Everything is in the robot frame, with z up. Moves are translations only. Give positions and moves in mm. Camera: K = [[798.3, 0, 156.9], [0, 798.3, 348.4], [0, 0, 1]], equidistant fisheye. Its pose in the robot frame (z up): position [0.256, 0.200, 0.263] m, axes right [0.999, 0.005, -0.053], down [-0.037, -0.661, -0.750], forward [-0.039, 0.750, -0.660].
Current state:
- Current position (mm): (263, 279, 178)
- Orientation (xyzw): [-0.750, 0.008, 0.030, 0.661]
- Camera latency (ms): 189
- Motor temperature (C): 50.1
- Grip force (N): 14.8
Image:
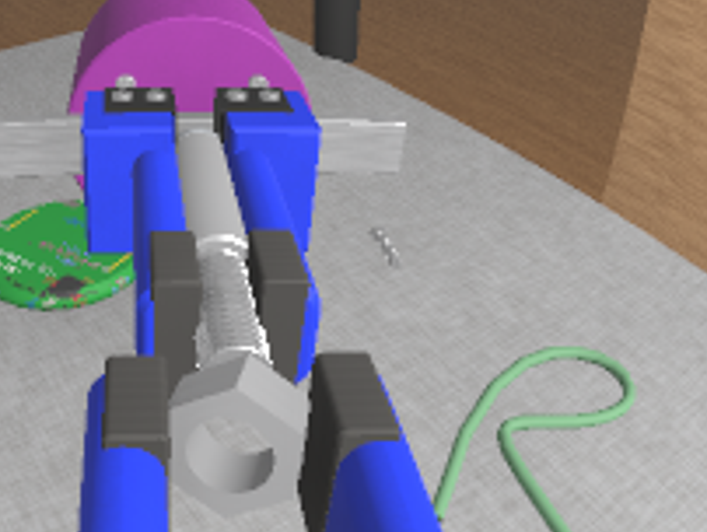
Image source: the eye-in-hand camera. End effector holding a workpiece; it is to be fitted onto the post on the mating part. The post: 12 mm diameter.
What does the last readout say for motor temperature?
50.1 C

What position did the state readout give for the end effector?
(263, 279, 178)

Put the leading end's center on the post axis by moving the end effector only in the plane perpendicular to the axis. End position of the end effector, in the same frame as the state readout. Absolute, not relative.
(263, 279, 178)
